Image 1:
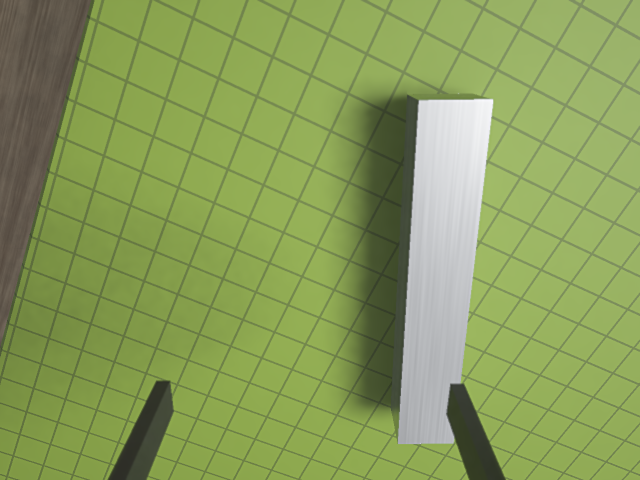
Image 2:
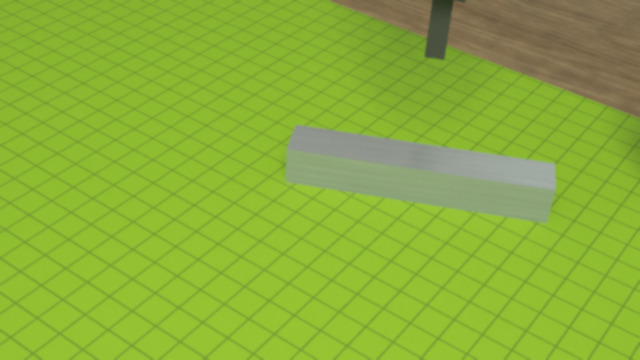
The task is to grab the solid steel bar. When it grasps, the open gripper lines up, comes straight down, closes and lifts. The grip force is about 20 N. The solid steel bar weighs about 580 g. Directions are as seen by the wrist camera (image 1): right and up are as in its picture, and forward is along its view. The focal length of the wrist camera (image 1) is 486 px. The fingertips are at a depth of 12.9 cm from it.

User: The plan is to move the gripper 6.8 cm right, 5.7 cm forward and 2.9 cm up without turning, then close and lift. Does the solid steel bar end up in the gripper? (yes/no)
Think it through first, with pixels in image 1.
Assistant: Open fingertips: (396, 270) and (586, 272)
Their height above the table: 1.3 cm
Way in: clear.
The fingers overlap it by 0.9 cm from their tips.
Width at the pads: 2.4 cm
Once gripped, the pads press on it about 5° from head-on.
Weight: about 580 g
Center of mass: (432, 282), 0.7 cm horizontally from the middle of where it's gripped
The pads can hold that.
Answer: yes
